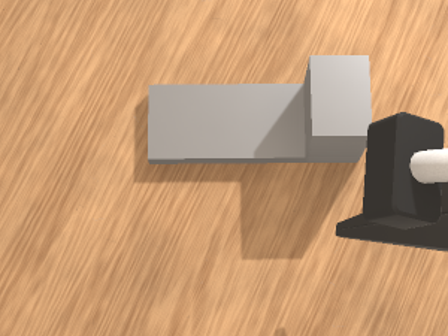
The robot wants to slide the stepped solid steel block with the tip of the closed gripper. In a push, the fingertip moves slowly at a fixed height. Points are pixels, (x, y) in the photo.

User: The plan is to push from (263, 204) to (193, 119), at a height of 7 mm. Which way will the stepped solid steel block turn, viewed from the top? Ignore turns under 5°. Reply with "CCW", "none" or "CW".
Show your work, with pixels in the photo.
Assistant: In the photo, it goes mostly up.
The center of mass is at (292, 116). Projected to the push's height, it's at (291, 123).
The push's line passes left of the center of mass.
Pushing up, left of the center of mass, turns it clockwise.
Answer: CW
